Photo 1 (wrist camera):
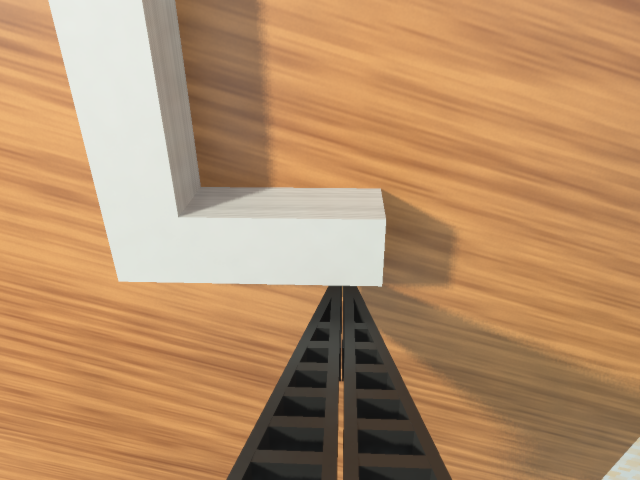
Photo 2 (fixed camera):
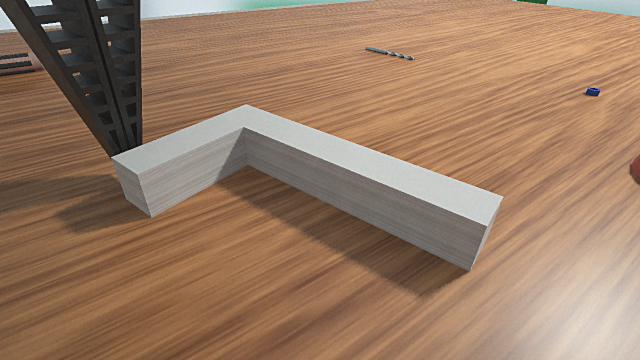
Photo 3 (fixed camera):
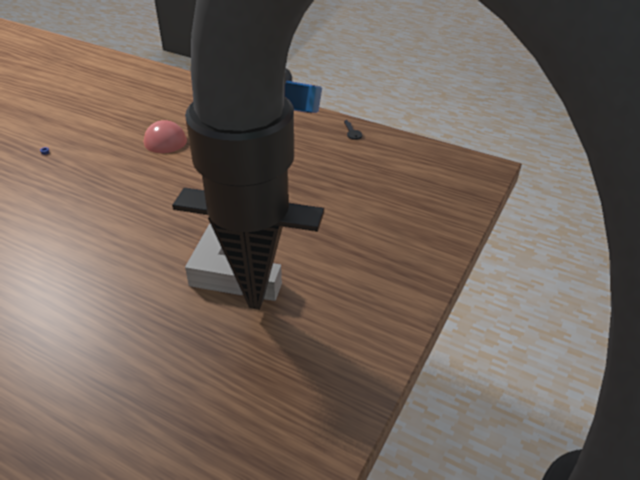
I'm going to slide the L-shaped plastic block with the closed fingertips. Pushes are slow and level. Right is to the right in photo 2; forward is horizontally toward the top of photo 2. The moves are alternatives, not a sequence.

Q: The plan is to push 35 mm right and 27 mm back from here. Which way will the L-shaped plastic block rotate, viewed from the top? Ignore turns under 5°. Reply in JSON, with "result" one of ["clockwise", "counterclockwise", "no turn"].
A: {"result": "counterclockwise"}

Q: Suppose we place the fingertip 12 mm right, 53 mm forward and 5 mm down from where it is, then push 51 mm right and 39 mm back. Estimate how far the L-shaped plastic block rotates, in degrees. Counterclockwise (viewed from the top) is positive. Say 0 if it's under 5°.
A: 0

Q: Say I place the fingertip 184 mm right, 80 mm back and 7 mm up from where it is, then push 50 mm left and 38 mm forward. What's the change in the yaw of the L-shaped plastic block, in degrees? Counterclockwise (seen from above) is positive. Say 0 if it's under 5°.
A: 0

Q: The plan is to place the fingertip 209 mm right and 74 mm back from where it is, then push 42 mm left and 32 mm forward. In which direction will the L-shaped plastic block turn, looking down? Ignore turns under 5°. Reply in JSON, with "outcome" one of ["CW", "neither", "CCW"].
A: {"outcome": "neither"}

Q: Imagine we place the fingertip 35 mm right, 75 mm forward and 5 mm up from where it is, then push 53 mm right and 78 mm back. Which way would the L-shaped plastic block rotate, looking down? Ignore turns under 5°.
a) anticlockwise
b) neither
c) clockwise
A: b

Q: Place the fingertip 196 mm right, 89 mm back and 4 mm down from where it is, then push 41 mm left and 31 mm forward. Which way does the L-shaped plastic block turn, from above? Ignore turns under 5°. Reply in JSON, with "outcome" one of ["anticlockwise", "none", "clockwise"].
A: {"outcome": "none"}
